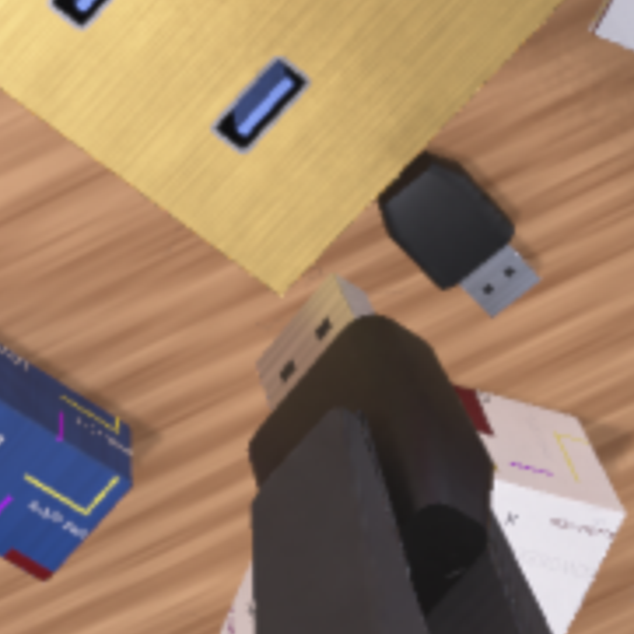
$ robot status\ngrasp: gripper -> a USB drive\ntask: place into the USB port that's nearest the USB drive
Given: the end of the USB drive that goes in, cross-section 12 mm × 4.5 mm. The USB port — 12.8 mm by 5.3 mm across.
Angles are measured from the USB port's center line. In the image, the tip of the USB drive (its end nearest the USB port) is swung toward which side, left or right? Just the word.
left
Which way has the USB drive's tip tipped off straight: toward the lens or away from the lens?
Toward the lens, by 1.9°.
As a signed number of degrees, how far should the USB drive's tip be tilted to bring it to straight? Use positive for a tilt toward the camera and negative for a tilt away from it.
-1.9°
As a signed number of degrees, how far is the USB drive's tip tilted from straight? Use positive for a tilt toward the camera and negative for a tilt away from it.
+1.9°
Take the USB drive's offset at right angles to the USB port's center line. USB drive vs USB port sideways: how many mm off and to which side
1.0 mm, left
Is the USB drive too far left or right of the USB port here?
left
